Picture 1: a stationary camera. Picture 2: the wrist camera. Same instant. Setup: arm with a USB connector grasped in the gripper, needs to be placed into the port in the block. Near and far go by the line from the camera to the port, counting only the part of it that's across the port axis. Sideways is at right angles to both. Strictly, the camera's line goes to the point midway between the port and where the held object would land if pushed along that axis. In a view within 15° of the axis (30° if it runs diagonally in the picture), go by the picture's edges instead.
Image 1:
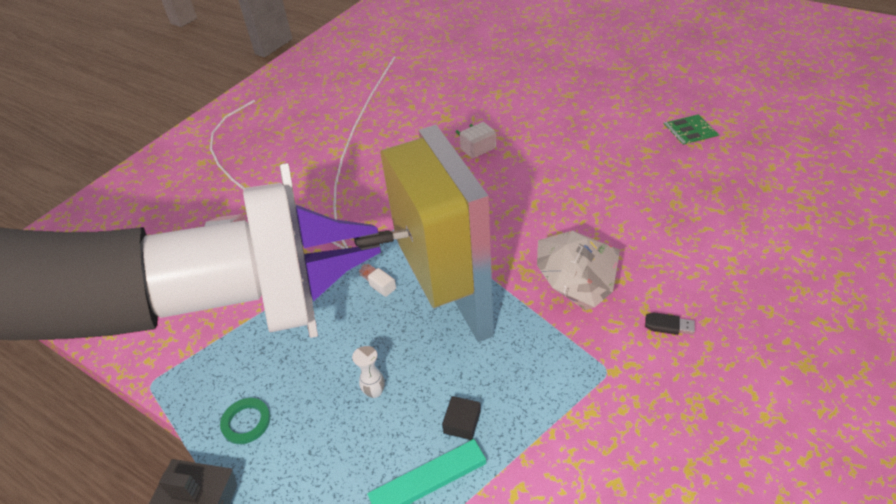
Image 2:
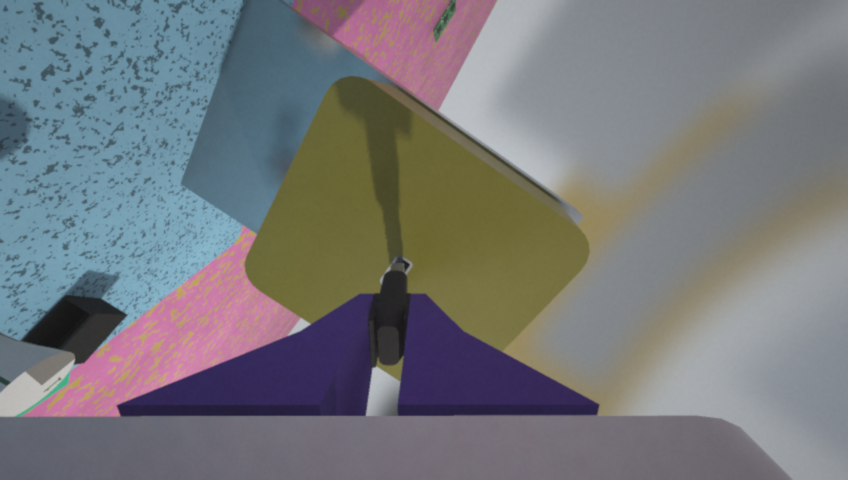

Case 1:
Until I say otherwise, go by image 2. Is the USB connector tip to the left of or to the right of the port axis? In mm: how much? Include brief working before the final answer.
Leading end at (398, 277), port at (396, 273)
Gap along the axis ≈ 2.2 mm
Pushed straight in, it lands at (399, 275)
Its miss has a component of 4.3 px to the right
Scale that way ≈ 2.71 px/mm
Offset = 4.3 / 2.71 = 1.6 mm
Final answer: right, 1.6 mm
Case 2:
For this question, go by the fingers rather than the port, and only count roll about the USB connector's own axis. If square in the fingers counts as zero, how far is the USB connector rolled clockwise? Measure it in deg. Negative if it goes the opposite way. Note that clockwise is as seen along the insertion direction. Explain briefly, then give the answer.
Across its leading end, its midline runs from (392, 277) to (404, 277)
Square in the fingers, that would run from (392, 277) to (404, 277)
So it's rolled about 0°
Final answer: 0
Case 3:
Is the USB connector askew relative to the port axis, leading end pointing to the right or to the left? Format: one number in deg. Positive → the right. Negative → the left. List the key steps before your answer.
Leading end at (398, 277)
30 mm back along its center line: (391, 325)
If it were straight, that would be at (374, 323)
The difference has a component of 15.3 px to the right
At about 3.5 px/mm, that's 15.3 / 3.5 = 4.4 mm
Its tail end leans asin(4.4 / 30) = 8° that way, so its leading end points to the left
Final answer: -8
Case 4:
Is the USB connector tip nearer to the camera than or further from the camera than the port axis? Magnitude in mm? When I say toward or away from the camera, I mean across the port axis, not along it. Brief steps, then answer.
Image 2: leading end at (398, 277), port at (396, 273)
Image 1: leading end at (406, 233), port at (409, 233)
Let g be the gap along the axis, d the offset away from image 2's camera, and s the offset to the right in image 2
s ≈ 1.6 mm
In image 2 it looks 1.2 mm out along the axis: 0.48 g + 0.88 d - 0.01 s = 1.2
In image 1 it looks 2.0 mm out along the axis: 0.98 g - 0.14 d - 0.11 s = 2.0
Solving: g = 2.2 mm, d = 0.2 mm
Final answer: further, 0.2 mm
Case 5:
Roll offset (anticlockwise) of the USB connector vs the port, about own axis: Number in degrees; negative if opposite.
33
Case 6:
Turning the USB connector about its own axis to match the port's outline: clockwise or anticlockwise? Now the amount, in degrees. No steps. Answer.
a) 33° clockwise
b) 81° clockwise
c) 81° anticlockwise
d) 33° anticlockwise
a
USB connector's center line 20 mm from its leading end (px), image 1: (380, 237)
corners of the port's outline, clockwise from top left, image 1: (406, 226), (411, 236), (412, 241), (406, 230)
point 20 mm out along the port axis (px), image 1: (384, 242)
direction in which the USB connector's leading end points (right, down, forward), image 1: [0.95, -0.17, 0.26]
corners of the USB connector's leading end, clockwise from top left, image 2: (391, 262), (404, 262), (404, 292), (392, 292)
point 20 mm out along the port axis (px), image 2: (381, 299)
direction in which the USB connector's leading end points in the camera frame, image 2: [0.00, -0.35, 0.94]
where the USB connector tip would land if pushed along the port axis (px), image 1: (409, 232)
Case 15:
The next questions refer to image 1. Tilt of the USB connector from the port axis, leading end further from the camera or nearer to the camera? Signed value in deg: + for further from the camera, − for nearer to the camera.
2
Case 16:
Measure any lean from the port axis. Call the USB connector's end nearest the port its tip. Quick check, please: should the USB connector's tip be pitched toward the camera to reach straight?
Yes
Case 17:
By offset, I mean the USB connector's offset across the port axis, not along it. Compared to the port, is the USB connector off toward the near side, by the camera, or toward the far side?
Toward the near side, 1.1 mm.
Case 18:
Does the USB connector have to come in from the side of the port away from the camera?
No
